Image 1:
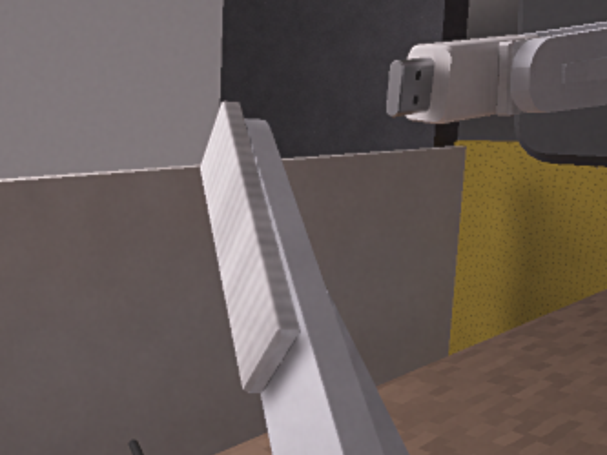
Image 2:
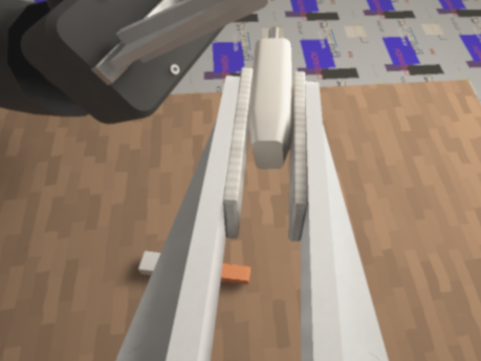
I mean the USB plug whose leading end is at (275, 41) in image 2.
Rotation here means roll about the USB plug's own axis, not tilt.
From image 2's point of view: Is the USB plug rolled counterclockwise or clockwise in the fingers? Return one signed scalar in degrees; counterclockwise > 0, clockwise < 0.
6
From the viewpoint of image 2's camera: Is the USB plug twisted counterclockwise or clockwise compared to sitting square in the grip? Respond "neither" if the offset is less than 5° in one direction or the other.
counterclockwise
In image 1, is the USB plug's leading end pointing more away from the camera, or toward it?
toward
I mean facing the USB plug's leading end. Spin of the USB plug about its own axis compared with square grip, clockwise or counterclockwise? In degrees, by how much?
6° clockwise
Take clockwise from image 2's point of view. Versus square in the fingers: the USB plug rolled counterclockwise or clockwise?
counterclockwise
